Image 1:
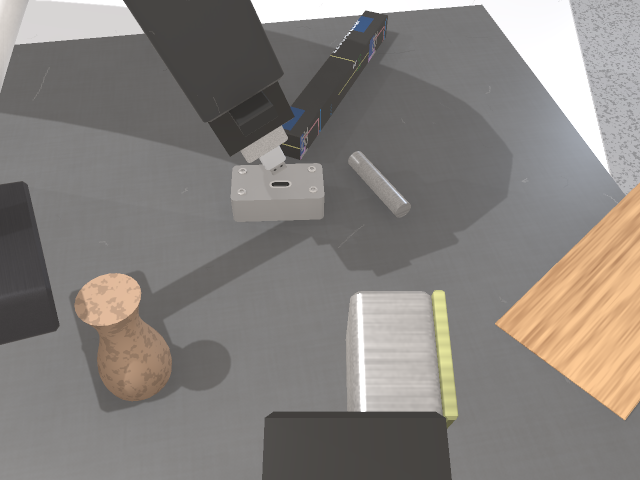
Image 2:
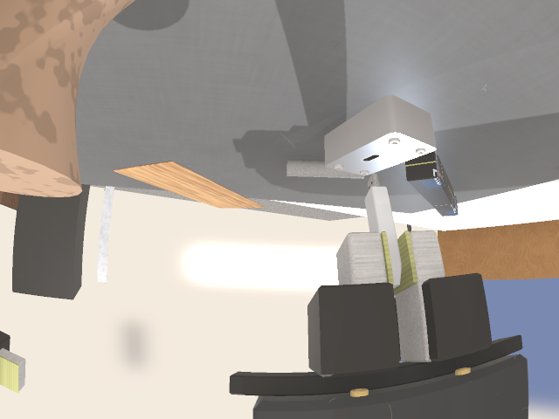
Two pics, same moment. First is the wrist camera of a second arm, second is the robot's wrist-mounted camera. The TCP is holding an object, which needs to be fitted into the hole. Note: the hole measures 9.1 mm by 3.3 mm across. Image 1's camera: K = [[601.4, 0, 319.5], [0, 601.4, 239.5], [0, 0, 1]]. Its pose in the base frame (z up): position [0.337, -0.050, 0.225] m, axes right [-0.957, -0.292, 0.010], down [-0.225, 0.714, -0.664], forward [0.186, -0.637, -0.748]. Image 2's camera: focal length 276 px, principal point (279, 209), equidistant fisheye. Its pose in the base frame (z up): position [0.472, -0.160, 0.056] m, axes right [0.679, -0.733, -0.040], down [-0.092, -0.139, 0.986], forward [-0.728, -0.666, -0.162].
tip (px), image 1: (279, 170)
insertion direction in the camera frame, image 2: [0.04, -0.99, 0.16]
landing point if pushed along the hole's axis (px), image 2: (371, 157)
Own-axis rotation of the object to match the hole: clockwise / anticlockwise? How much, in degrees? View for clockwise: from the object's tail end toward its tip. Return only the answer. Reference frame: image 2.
clockwise, 23°
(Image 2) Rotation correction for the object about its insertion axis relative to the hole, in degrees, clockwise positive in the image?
+23
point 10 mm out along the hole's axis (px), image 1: (279, 169)
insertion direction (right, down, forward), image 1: [-0.01, 0.66, 0.75]
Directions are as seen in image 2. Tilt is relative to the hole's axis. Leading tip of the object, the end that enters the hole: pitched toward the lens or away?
Away
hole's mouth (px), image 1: (280, 184)
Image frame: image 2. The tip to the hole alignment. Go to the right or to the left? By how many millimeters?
0 mm
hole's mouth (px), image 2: (371, 158)
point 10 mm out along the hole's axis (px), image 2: (372, 180)
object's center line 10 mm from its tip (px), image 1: (272, 157)
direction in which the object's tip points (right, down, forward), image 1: [0.31, 0.54, 0.78]
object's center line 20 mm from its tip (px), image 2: (380, 222)
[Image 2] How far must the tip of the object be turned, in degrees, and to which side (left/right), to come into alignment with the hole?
8 degrees, right
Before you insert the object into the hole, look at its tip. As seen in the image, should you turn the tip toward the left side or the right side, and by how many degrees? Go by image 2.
The right side, 8 degrees
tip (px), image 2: (372, 178)
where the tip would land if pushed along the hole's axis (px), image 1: (280, 184)
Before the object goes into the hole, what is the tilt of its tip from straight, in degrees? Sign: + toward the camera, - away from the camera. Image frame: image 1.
-5°
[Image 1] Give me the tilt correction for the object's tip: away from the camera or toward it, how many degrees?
Toward the camera, 5°
